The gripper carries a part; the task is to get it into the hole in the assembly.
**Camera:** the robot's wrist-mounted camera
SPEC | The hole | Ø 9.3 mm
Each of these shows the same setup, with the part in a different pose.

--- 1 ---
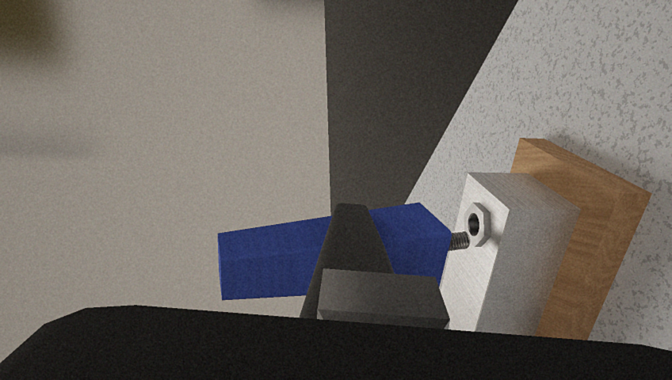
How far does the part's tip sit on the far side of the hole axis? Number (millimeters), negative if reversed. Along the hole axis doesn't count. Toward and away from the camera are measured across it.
-2.9
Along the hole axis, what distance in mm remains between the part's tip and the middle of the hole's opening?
5.8 mm

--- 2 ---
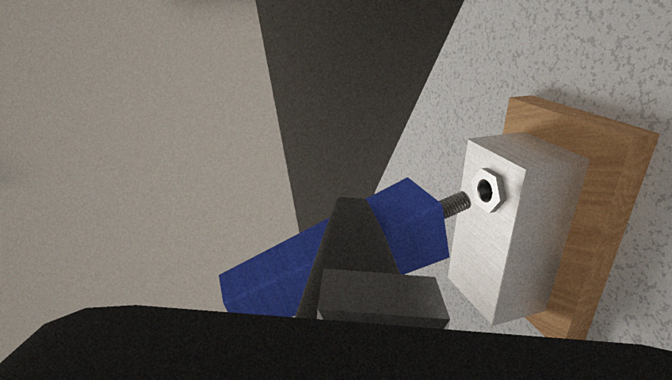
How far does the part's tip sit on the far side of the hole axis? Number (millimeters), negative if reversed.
-3.9
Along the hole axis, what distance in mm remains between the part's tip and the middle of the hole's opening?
12.5 mm

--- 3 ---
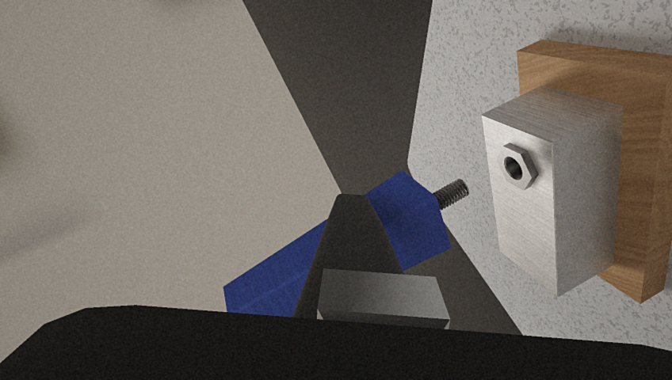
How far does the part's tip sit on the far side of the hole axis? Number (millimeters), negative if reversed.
5.3
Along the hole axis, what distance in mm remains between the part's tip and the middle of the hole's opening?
19.2 mm

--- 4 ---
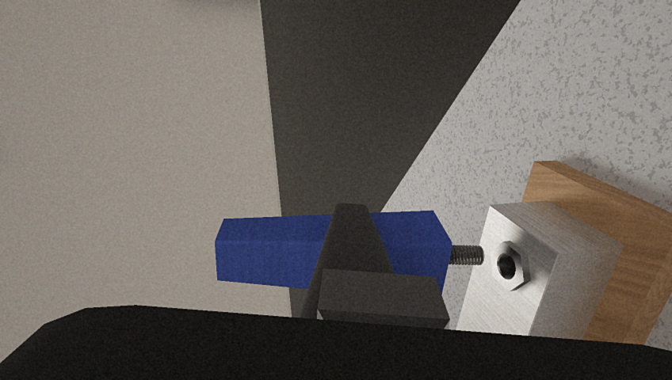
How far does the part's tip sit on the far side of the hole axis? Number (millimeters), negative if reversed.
3.7
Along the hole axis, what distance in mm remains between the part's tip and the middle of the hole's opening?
7.9 mm

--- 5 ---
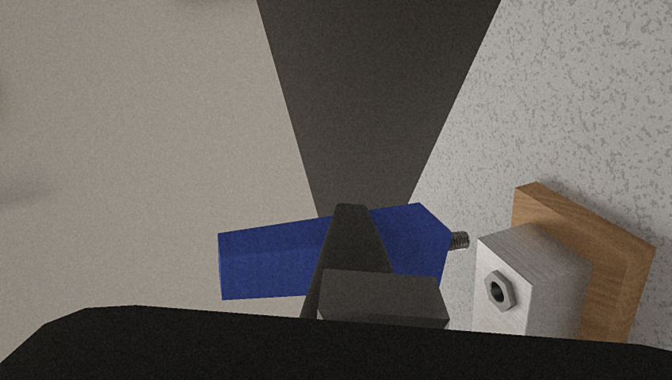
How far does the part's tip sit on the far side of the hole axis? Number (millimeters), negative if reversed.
-19.3
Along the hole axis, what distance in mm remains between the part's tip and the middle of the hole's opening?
15.1 mm

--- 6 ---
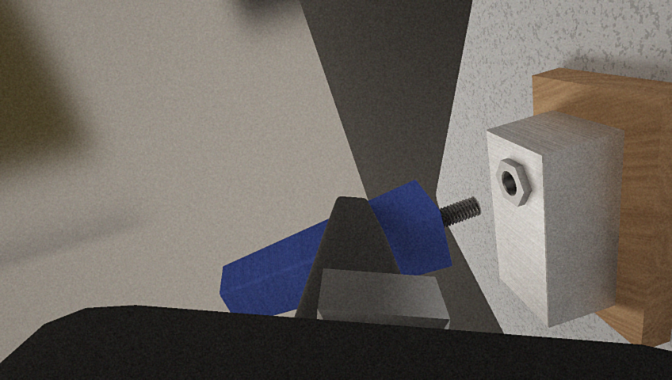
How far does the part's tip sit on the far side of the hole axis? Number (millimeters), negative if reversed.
-1.6
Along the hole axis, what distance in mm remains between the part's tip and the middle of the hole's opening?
15.9 mm

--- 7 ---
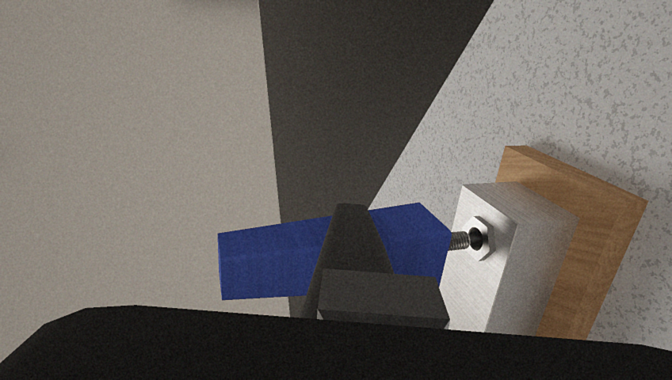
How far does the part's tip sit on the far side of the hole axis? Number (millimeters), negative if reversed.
0.0
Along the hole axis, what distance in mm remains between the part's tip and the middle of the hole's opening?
5.2 mm

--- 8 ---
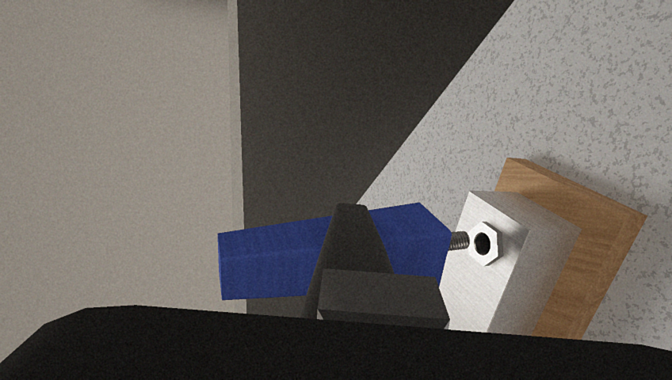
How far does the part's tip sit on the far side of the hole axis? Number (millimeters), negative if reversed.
-0.9
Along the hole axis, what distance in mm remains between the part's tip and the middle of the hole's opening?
10.2 mm
